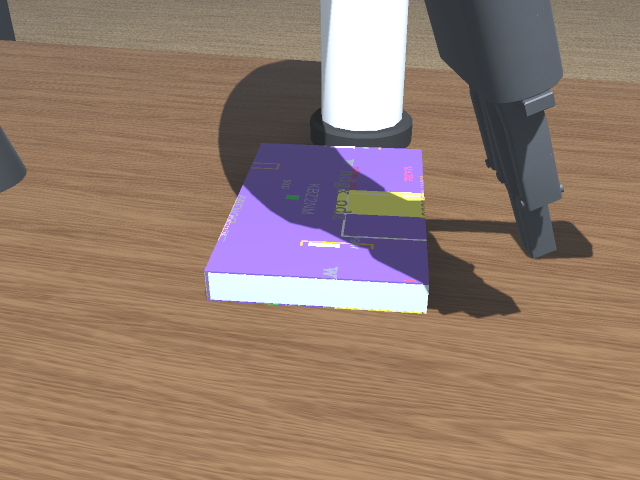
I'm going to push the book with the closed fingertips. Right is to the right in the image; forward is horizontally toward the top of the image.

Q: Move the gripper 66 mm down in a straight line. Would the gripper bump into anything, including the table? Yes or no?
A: Yes
